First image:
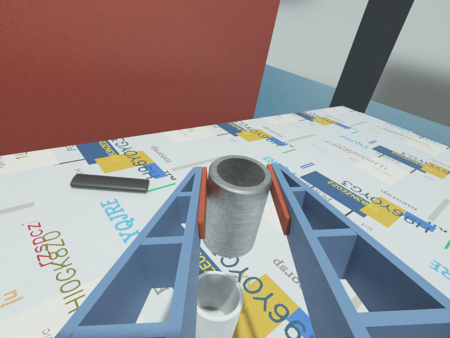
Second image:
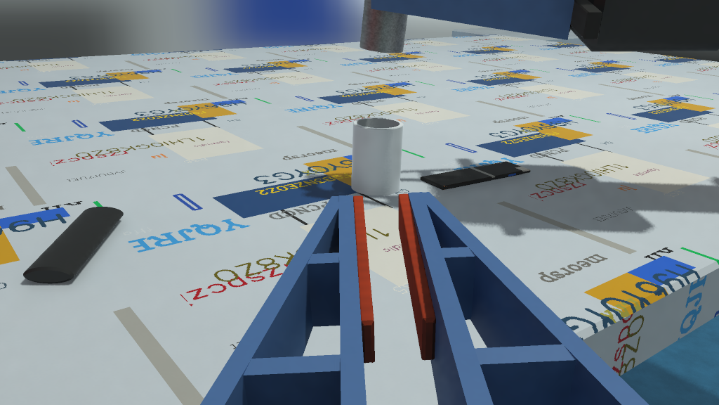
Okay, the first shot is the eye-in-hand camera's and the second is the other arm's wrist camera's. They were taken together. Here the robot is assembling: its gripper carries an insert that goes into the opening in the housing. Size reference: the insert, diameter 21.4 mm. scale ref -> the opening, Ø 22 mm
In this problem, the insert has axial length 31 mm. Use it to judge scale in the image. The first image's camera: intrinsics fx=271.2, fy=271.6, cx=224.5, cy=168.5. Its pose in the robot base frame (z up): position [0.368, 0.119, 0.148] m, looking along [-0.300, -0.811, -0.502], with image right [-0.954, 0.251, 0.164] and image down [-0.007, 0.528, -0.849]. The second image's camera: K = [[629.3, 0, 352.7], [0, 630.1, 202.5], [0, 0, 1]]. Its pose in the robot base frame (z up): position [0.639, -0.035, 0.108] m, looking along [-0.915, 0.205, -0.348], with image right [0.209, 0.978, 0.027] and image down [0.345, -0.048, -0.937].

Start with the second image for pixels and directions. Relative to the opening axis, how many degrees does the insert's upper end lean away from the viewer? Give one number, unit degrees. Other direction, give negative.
-2
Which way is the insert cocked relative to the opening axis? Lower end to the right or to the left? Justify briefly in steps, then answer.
Lower end at (381, 48)
10 mm back along its center line: (383, 27)
If it were straight, that would be at (382, 27)
The difference has a component of 1.6 px to the right
At about 2.07 px/mm, that's 1.6 / 2.07 = 0.8 mm
Its upper end leans asin(0.8 / 10) = 5° that way, so its lower end points to the left
So: left
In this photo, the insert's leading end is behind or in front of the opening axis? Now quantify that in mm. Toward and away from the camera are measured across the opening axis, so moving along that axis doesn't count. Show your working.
The second image: lower end at (381, 48), opening at (378, 123)
The first image: lower end at (228, 235), opening at (216, 293)
Let g be the gap along the axis, d the offset away from the second image's camera, and s the offset to the right in the second image
s ≈ 0.0 mm
In the second image it looks 36.1 mm out along the axis: 0.97 g + 0.23 d = 36.1
In the first image it looks -1.0 mm across the axis (right is positive): 0.98 d + 0.19 s = -1.0
Solving: g = 37.5 mm, d = -1.0 mm
So: 1.0 mm in front
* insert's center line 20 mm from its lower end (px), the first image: (235, 197)
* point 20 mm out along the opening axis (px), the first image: (223, 264)
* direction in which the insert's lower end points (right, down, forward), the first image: [-0.13, 0.81, 0.57]
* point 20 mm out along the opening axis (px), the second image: (379, 83)
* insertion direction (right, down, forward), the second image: [-0.03, 0.94, 0.35]
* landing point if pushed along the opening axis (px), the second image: (378, 123)
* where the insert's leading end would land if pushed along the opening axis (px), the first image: (214, 293)
